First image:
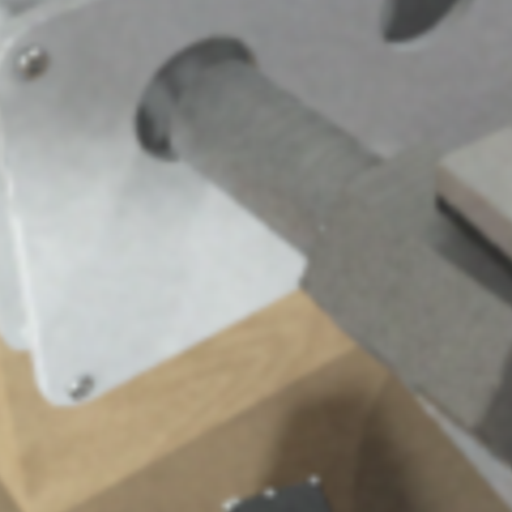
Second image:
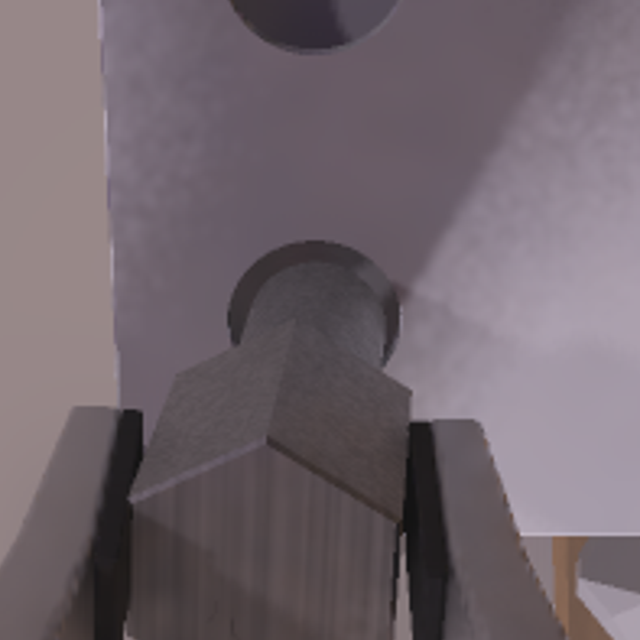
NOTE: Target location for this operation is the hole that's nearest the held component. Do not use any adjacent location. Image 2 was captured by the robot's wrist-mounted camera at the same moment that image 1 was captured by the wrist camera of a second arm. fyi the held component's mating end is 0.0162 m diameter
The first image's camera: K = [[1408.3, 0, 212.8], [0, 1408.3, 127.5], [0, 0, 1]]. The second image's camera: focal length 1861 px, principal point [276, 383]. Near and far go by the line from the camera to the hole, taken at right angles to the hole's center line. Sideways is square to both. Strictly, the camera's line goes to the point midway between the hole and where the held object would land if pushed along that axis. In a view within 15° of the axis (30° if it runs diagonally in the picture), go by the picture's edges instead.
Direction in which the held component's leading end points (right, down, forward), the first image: [-0.60, -0.46, 0.65]
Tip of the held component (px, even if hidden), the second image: [317, 322]
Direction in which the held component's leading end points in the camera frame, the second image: [0.10, -0.38, 0.92]
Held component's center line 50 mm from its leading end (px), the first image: [468, 299]
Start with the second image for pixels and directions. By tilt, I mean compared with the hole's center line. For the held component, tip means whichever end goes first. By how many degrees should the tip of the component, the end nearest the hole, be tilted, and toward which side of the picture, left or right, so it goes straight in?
5° to the left
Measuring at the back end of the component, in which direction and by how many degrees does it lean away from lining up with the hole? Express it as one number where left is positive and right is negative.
+5°
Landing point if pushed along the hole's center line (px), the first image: [202, 100]
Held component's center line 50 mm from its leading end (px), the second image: [276, 508]
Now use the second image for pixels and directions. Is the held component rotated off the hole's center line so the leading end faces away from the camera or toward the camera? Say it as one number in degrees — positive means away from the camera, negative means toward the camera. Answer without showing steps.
4
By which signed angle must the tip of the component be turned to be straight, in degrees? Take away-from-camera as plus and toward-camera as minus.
-4°
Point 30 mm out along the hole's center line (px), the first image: [328, 225]
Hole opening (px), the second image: [314, 321]
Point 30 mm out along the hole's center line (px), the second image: [314, 437]
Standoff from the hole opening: 1.9 mm
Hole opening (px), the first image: [197, 100]
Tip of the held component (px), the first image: [209, 107]
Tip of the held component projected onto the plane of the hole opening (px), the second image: [317, 316]
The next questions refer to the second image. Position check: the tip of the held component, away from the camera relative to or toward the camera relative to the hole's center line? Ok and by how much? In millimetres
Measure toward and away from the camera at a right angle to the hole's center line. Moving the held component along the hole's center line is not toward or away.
Toward, 0.7 mm
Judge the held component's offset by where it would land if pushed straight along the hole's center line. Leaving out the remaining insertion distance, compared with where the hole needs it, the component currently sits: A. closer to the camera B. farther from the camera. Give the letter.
A
